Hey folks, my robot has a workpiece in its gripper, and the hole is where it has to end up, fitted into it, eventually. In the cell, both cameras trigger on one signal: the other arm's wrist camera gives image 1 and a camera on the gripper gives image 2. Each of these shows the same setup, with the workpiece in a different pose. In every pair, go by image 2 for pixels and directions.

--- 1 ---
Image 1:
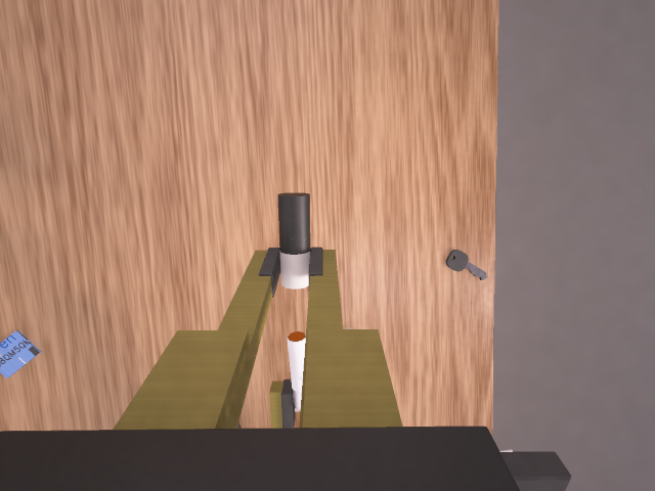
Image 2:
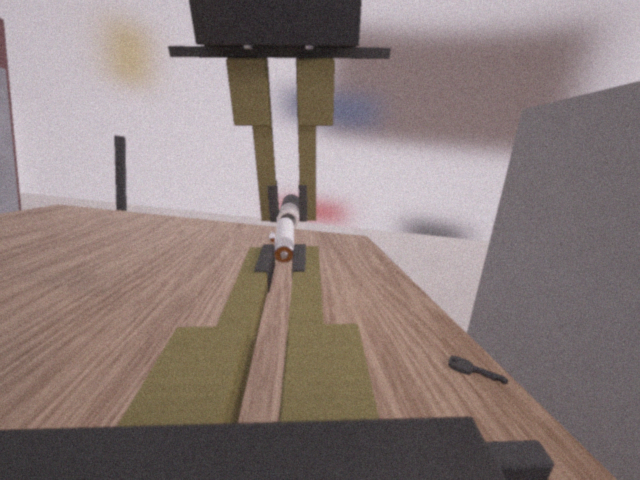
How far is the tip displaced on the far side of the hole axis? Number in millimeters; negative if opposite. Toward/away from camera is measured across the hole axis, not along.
-6
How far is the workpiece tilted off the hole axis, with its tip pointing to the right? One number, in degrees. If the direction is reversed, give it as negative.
-3.2
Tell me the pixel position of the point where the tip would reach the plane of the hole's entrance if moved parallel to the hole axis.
(287, 212)
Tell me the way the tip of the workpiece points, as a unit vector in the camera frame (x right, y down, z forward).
[-0.09, -0.39, 0.92]
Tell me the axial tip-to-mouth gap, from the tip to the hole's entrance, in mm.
28

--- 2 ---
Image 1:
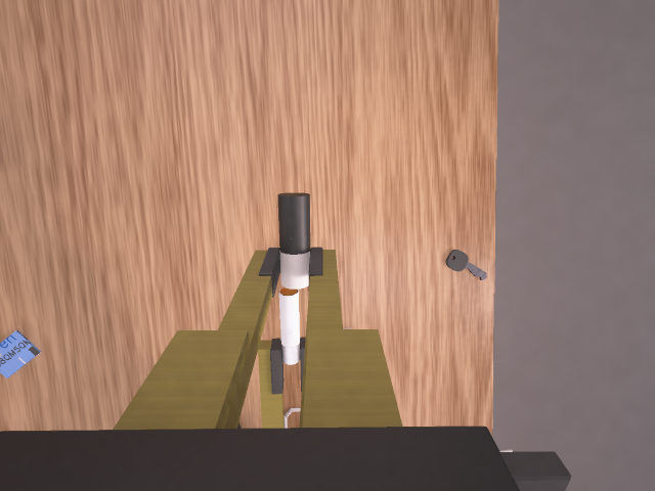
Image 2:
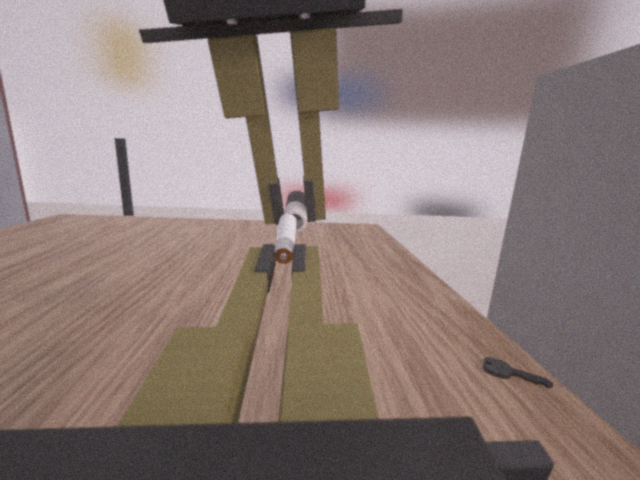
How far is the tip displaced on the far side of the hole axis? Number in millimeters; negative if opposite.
-1
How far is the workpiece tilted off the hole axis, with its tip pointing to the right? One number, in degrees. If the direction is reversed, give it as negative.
-0.6
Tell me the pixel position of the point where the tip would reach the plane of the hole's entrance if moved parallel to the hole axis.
(288, 219)
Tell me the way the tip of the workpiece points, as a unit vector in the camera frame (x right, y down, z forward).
[-0.04, -0.47, 0.88]
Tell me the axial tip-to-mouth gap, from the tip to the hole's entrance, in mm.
3
